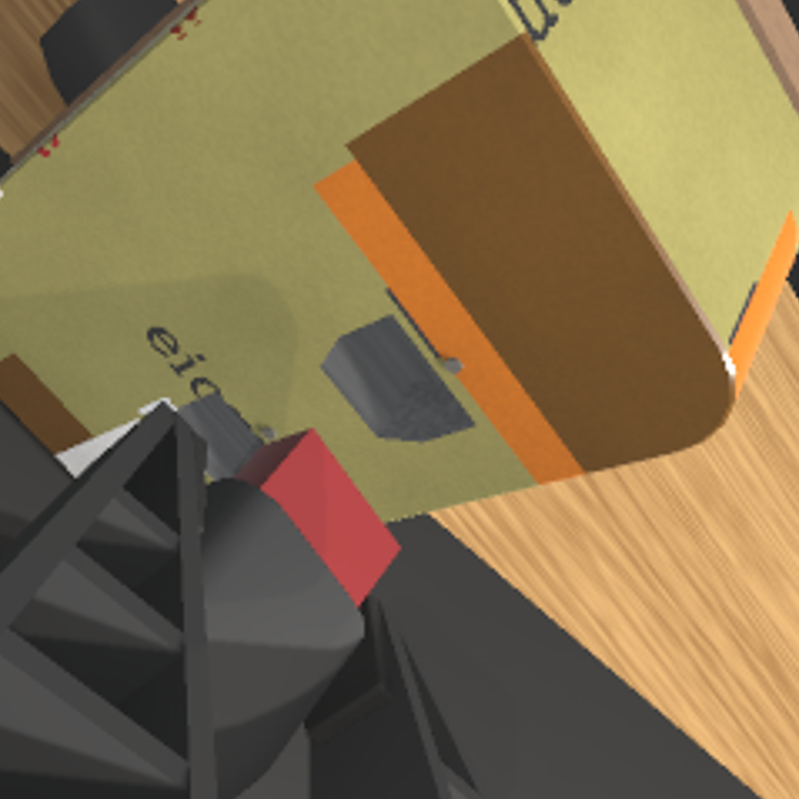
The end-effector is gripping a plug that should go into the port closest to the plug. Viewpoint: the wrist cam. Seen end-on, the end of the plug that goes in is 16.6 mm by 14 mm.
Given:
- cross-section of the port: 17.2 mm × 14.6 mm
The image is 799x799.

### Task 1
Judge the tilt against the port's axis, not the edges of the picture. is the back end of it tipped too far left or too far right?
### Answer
left
